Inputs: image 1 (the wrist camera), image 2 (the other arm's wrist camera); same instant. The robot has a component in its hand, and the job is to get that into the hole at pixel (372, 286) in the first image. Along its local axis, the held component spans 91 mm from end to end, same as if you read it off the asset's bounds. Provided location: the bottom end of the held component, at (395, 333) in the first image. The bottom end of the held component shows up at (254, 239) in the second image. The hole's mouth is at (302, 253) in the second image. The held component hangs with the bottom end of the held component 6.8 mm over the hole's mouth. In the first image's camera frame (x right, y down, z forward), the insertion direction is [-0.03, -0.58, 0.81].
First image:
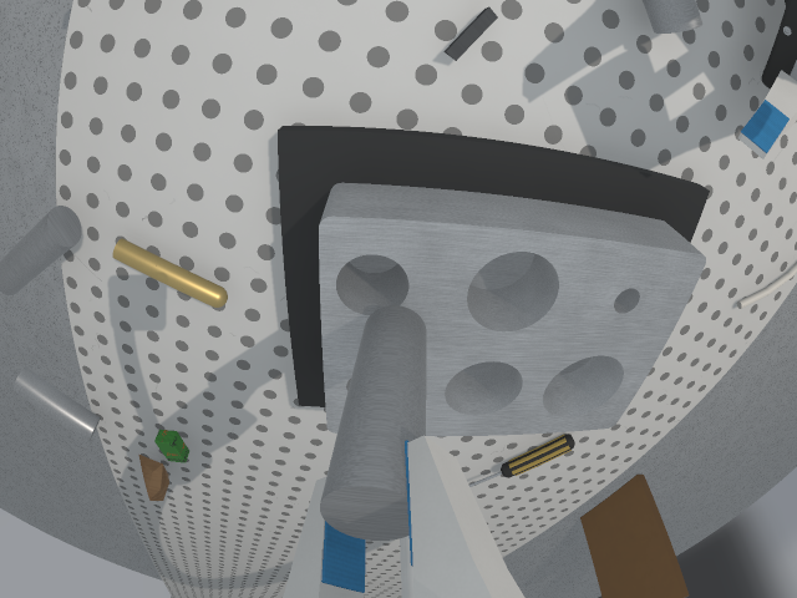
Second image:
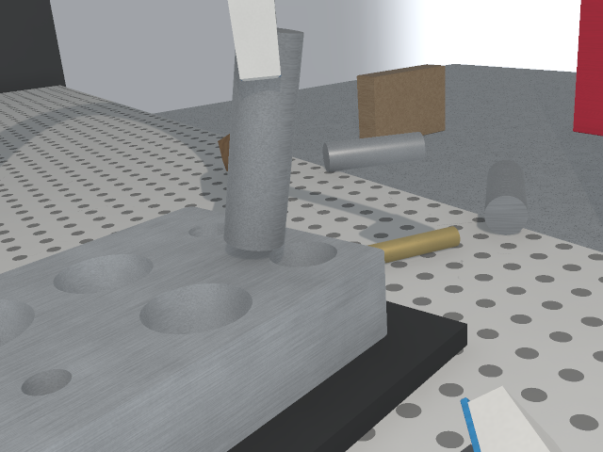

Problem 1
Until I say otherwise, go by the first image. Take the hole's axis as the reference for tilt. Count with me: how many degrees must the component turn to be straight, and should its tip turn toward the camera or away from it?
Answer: 8 degrees, toward the camera.

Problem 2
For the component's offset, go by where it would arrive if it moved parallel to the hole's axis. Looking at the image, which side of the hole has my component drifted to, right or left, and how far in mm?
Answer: Right, 9.6 mm

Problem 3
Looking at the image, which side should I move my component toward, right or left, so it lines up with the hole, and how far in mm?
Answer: Left, 9.6 mm

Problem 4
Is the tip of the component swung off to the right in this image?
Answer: Yes.

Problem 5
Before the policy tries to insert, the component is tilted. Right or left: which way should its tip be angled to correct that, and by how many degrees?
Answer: Left, 5 degrees

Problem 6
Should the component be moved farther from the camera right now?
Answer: No

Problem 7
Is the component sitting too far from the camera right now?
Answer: Yes
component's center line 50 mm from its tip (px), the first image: (385, 411)
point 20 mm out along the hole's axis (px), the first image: (371, 315)
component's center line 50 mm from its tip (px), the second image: (262, 129)
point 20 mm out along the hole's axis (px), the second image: (299, 211)
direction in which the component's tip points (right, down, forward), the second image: [-0.10, 0.94, 0.34]
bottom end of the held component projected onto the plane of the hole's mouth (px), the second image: (255, 253)
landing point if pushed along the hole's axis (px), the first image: (394, 323)

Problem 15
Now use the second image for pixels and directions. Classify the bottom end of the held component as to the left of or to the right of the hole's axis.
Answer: left
